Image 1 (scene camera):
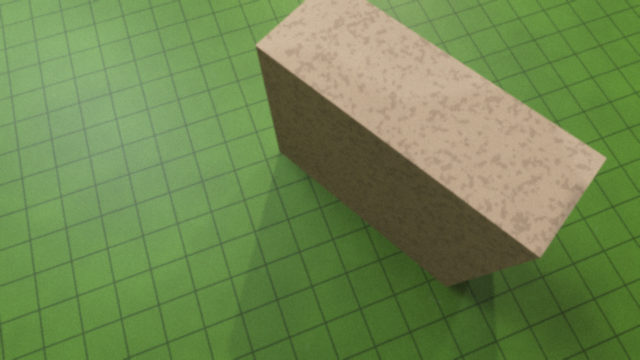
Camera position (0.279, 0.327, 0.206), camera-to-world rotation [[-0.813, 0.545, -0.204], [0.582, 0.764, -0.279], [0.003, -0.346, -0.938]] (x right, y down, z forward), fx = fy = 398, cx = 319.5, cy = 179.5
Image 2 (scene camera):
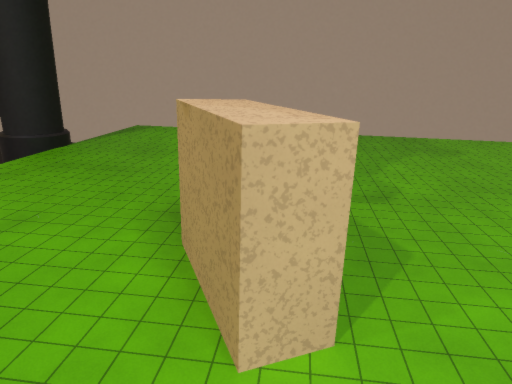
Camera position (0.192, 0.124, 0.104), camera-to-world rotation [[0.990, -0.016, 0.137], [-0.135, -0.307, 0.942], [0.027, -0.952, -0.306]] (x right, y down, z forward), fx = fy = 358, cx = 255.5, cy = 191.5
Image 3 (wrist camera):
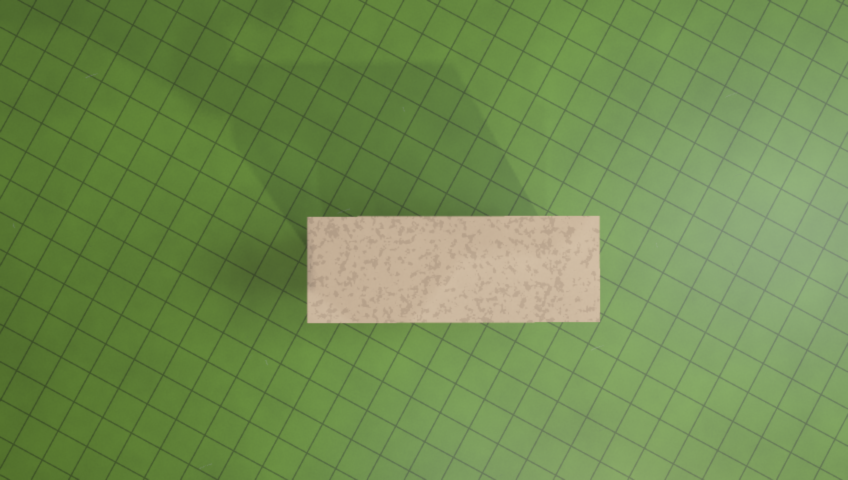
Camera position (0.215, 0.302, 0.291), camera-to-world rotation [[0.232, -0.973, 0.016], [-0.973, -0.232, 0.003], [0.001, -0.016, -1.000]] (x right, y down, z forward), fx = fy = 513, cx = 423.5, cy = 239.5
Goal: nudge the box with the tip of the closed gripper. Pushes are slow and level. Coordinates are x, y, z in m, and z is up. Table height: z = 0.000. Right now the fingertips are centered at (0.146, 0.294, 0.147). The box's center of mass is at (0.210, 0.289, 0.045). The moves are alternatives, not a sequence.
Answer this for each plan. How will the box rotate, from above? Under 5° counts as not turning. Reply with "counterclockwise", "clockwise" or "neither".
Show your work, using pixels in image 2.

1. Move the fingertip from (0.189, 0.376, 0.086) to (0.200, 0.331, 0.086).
Center of mass: (242, 202)
Path: (199, 102) to (217, 108)
The line of the push goes through the center of mass.
That leaves almost no lever to turn it.
Answer: neither

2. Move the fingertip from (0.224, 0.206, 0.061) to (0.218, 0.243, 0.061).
Center of mass: (242, 202)
Path: (326, 248) to (278, 202)
Looking along the push, its line passes 0.001 m right of the center of mass.
That leaves almost no lever to turn it.
Answer: neither
